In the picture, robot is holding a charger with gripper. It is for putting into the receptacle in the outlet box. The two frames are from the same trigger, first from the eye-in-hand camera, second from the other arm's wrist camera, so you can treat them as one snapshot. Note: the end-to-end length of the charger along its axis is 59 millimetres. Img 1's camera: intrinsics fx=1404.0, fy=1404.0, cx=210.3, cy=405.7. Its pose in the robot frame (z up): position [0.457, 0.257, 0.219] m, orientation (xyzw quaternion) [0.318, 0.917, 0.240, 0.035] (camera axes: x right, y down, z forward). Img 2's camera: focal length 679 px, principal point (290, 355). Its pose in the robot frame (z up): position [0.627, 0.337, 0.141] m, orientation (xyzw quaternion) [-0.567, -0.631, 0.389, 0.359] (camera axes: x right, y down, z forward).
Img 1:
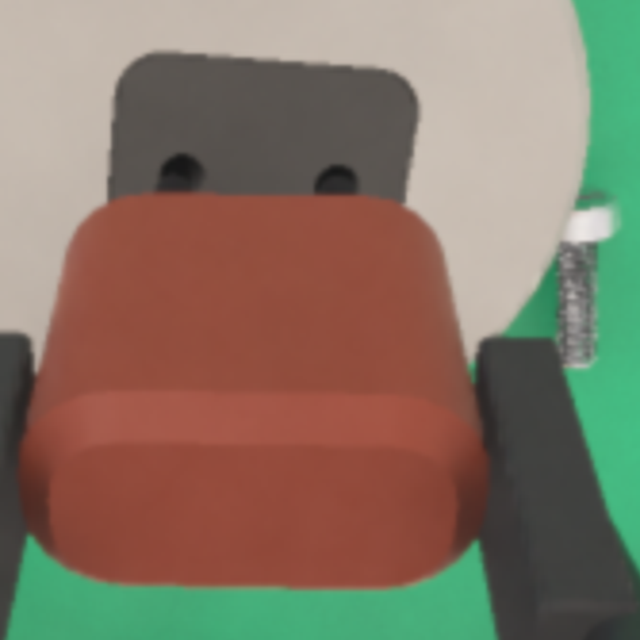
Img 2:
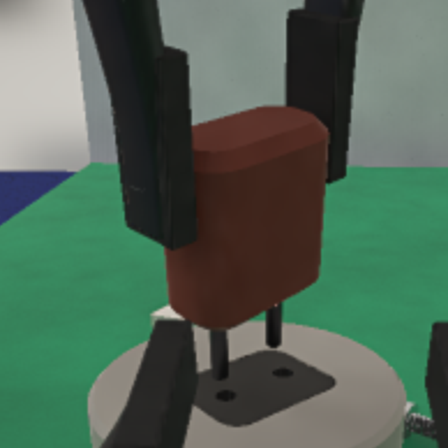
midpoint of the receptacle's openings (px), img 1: (259, 181)
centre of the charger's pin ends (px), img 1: (255, 190)
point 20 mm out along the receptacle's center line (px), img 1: (281, 240)
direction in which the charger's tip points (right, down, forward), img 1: [0.03, -0.58, 0.81]
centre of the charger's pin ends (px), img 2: (247, 359)
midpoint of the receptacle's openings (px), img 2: (255, 383)
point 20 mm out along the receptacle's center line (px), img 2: (254, 312)
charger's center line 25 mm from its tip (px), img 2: (247, 273)
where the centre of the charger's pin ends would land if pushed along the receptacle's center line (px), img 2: (248, 384)
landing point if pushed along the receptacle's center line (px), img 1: (248, 171)
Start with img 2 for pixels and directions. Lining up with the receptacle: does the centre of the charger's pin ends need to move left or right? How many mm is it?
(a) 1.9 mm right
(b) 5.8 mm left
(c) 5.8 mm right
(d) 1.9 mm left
a
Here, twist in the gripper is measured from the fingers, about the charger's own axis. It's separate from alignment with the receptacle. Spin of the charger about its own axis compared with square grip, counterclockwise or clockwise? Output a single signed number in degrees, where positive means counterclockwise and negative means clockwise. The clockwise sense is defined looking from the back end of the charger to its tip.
0
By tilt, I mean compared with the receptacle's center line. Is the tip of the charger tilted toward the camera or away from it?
away
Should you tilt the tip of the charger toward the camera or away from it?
toward
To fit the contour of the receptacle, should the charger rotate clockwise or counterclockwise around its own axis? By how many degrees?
6° clockwise
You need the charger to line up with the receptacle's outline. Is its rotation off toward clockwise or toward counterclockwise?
It's off toward counterclockwise.
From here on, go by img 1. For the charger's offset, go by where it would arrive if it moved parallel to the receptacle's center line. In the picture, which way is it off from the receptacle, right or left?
left
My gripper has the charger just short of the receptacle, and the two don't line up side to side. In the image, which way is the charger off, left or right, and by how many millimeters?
Left, 0.9 mm
